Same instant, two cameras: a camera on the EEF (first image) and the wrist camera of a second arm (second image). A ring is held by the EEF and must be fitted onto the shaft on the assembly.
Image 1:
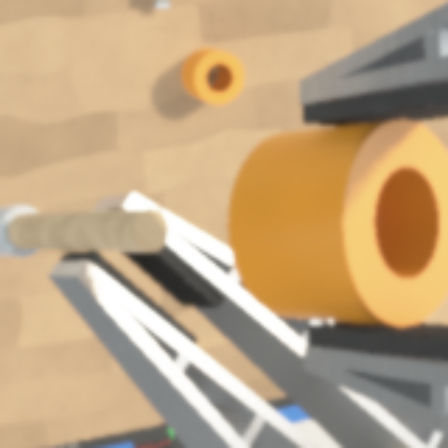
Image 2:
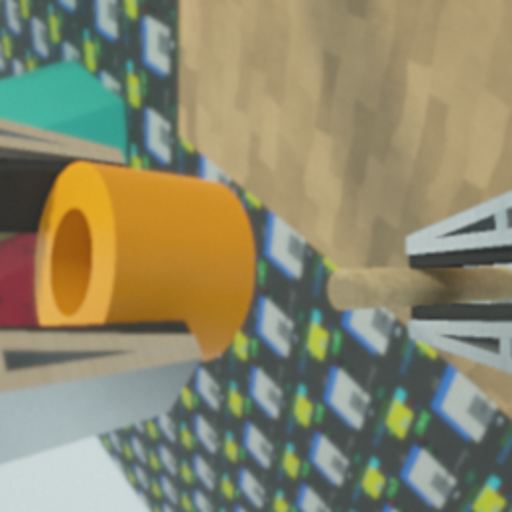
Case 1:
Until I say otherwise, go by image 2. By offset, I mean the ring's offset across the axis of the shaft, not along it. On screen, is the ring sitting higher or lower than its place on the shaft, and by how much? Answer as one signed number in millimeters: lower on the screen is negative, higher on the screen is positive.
+3.0 mm
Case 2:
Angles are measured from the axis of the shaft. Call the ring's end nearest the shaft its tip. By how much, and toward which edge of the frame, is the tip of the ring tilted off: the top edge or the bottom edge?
3.4° toward the bottom edge
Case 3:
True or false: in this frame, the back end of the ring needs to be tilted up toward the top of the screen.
False
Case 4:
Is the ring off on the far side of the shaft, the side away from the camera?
No
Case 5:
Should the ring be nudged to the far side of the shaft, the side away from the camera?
Yes
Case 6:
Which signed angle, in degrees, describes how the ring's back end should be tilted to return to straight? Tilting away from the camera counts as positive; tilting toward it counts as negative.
+4.5°
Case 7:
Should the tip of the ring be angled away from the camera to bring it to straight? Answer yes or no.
no
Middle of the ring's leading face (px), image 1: [292, 224]
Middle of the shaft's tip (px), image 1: [151, 229]
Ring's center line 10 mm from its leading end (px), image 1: [352, 223]
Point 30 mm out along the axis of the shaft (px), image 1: [284, 227]
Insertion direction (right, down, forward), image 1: [-0.44, 0.06, 0.90]
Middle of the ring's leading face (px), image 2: [200, 270]
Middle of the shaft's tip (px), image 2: [341, 289]
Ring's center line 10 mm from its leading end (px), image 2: [133, 266]
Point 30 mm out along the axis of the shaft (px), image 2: [167, 294]
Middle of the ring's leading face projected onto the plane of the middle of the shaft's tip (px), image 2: [353, 269]
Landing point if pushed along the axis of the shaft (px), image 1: [175, 227]
